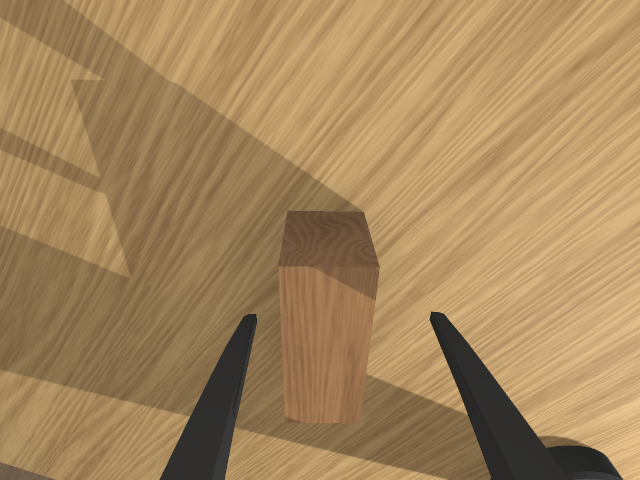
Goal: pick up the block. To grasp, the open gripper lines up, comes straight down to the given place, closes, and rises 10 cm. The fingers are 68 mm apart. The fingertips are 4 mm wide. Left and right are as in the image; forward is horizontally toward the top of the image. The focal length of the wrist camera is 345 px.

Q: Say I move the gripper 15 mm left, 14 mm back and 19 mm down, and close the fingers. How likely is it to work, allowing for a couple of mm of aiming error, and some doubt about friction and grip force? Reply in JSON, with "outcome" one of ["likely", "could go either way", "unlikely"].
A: {"outcome": "likely"}
